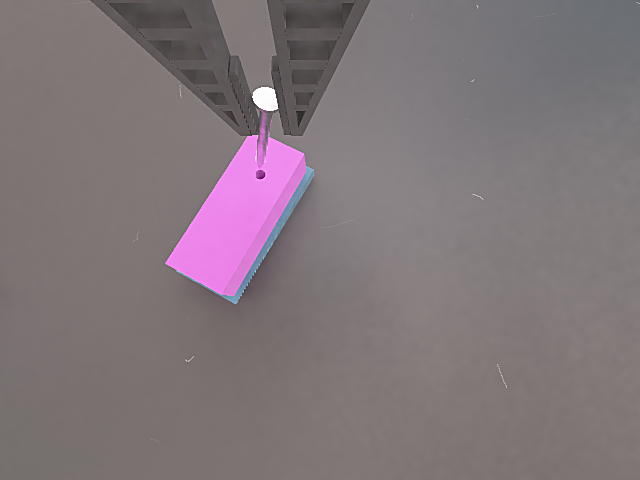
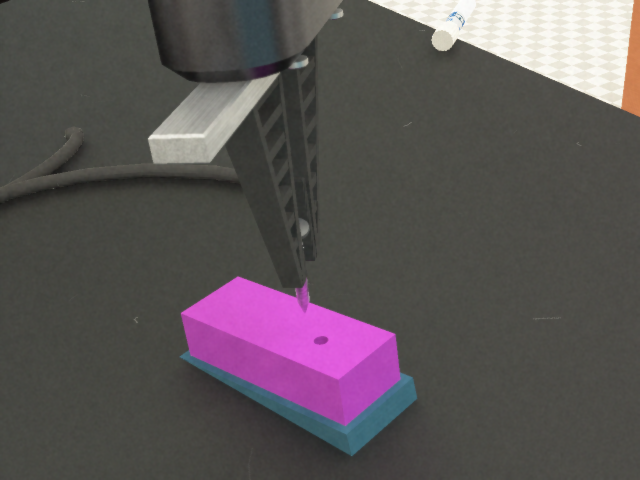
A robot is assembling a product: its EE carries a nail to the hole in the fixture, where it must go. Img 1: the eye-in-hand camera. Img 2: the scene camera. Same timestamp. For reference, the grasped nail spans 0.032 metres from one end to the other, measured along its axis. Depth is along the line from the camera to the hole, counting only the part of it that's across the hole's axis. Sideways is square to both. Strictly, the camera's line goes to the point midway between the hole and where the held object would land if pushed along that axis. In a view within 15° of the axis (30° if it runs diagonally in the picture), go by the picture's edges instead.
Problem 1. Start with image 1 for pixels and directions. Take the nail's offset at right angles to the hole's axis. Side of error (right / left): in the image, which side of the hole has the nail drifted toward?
Right
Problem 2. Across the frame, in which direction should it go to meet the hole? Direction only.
left
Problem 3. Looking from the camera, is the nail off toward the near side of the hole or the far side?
Near side
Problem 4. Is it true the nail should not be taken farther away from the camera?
No
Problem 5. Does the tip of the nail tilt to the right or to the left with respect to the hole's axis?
left
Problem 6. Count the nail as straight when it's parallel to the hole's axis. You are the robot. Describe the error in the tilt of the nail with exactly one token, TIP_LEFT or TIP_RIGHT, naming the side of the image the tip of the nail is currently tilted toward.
TIP_LEFT
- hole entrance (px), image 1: [260, 174]
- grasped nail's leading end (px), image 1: [259, 168]
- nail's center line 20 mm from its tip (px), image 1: [263, 130]
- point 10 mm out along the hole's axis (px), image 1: [254, 162]
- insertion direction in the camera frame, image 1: [0.00, 0.23, 0.97]
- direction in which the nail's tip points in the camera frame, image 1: [-0.26, 0.33, 0.91]
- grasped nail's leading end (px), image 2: [304, 312]
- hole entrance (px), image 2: [321, 340]
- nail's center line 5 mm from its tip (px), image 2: [303, 300]
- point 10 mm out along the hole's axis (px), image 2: [316, 310]
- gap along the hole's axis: 10.6 mm
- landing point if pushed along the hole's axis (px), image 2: [310, 344]
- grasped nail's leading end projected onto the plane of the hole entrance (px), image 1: [265, 180]
